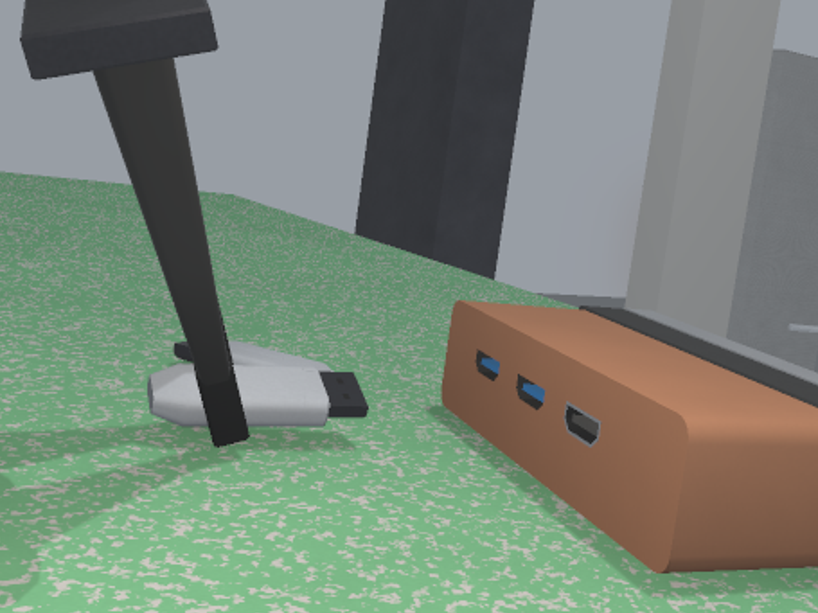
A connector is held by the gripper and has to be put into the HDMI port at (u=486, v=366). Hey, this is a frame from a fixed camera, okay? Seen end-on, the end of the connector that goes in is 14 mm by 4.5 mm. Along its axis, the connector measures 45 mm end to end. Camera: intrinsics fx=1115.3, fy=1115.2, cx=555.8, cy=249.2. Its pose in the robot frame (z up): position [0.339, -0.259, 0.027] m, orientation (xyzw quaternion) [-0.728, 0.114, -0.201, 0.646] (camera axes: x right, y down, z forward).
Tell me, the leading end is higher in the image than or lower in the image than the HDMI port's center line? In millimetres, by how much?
Lower, 8.6 mm
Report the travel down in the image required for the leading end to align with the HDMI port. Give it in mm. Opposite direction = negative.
-8.6
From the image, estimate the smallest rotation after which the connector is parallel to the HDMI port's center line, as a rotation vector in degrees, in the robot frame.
[0, 1, -1]
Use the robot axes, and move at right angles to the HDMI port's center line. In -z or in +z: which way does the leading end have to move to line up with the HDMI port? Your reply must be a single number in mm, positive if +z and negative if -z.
7.7
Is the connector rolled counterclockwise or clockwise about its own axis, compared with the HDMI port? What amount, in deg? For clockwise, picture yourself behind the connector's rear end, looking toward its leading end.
Clockwise, 19 degrees
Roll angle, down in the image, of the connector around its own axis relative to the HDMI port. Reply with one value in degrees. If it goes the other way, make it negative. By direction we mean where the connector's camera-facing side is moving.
19
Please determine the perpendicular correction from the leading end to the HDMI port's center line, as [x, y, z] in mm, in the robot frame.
[0.0, 4.9, 7.7]
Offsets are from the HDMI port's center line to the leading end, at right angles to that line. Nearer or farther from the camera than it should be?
nearer
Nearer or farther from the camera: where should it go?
farther
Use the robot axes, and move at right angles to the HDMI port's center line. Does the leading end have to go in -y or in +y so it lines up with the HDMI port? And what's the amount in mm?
+y, 4.9 mm
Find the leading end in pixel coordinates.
[359, 397]
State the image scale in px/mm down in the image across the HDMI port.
4.2
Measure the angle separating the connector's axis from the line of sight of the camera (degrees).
72 degrees
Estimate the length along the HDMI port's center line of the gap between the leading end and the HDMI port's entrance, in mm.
32.0 mm
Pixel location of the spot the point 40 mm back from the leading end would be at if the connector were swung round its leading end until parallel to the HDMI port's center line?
[174, 390]
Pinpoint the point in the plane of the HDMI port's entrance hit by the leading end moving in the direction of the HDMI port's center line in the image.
[490, 402]
